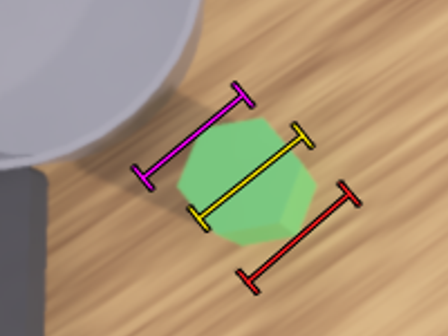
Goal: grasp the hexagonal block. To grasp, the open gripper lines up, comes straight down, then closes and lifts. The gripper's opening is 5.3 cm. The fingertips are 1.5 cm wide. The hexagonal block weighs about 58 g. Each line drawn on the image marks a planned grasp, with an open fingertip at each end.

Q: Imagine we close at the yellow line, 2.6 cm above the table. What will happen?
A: It's held firmly, and lifts cleanly.
